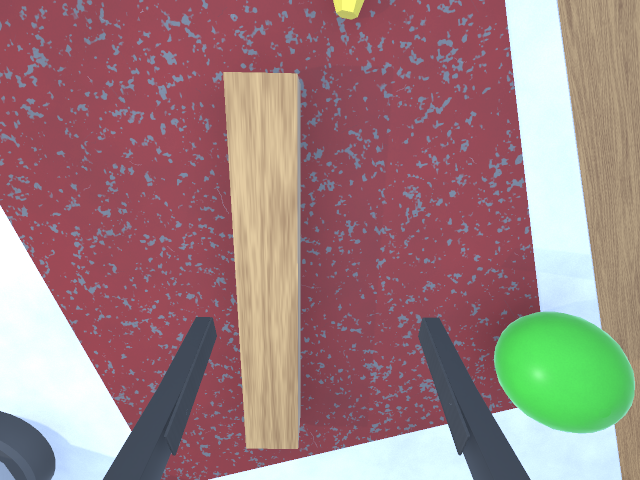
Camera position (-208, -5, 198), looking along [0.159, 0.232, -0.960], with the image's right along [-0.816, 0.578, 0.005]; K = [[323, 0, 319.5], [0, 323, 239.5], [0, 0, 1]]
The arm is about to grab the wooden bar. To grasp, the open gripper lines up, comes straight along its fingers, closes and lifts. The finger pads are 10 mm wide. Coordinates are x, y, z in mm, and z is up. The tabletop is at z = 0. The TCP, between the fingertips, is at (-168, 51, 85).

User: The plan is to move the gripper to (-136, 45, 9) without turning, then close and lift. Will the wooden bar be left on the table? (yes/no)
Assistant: no

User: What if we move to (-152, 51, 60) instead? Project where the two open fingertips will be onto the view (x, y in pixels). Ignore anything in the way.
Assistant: (207, 314) and (376, 314)

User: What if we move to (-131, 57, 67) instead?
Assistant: (176, 355) and (348, 356)

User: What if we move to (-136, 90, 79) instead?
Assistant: (222, 416) and (398, 416)

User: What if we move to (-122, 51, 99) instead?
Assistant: (111, 408) and (326, 408)
